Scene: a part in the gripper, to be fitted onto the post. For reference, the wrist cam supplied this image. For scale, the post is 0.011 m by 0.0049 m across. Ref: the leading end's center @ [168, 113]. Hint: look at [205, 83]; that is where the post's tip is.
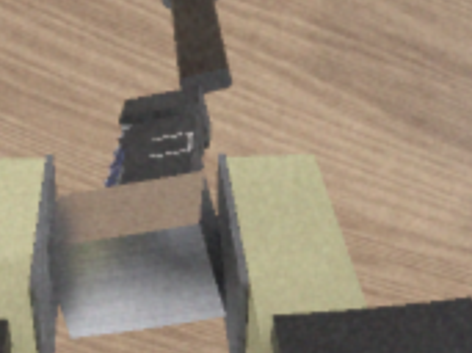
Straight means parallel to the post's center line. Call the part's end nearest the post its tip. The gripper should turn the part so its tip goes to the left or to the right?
So the tip goes to the left.

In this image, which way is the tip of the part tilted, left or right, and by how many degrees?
Right, 6 degrees

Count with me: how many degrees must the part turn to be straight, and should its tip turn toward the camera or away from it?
8 degrees, toward the camera.

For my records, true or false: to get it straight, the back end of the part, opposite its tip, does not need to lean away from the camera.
False

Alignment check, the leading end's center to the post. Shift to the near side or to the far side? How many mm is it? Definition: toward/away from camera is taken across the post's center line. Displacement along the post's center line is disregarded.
1 mm to the far side

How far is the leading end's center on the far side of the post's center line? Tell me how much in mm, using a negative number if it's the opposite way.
-1

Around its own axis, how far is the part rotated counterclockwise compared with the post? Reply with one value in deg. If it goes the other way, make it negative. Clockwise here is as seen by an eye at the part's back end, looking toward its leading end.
0

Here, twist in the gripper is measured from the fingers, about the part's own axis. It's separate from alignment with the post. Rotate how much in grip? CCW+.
-14°

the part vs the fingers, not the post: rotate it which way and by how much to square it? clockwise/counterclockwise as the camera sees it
clockwise, 14°

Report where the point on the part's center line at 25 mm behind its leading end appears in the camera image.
[156, 169]

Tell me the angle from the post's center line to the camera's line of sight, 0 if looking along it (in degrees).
28

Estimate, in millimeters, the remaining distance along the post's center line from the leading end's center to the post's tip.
13 mm

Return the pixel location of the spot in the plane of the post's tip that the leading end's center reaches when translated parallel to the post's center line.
[165, 83]
